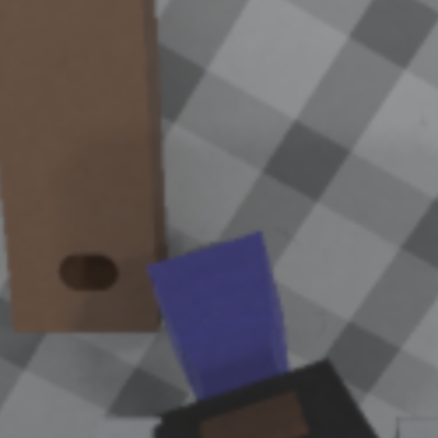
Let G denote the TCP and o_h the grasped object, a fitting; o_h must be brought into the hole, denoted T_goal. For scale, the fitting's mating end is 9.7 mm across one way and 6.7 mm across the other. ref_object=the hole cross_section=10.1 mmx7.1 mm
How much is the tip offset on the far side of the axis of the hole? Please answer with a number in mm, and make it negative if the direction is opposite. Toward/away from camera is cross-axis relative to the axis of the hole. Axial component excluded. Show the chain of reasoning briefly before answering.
Tip at (208, 261), hole at (88, 272)
Gap along the axis ≈ 1.4 mm
Pushed straight in, it lands at (209, 257)
Its miss has a component of 47.5 px towards the camera
Scale that way ≈ 5.3 px/mm
Offset = 47.5 / 5.3 = 9.0 mm
Answer: -9.0

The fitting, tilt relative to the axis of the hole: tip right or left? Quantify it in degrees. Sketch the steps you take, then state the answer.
Tip at (208, 261)
30 mm back along its center line: (237, 367)
If it were straight, that would be at (187, 368)
The difference has a component of 47.7 px right
At about 7.19 px/mm, that's 47.7 / 7.19 = 6.6 mm
Its back end leans asin(6.6 / 30) = 13° that way, so its tip points left
Answer: left, 13°

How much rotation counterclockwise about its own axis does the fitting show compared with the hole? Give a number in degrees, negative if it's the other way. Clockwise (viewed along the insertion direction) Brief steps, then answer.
Across its tip, its midline runs from (182, 269) to (235, 252)
Matched to the hole, that would run from (181, 264) to (235, 258)
So it's rolled about 12° counterclockwise
Answer: 12

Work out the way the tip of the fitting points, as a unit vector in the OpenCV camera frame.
[-0.23, -0.30, 0.93]

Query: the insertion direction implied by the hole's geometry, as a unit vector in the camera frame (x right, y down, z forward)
[0.00, -0.30, 0.96]

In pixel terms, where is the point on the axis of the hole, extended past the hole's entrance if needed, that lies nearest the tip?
(86, 276)
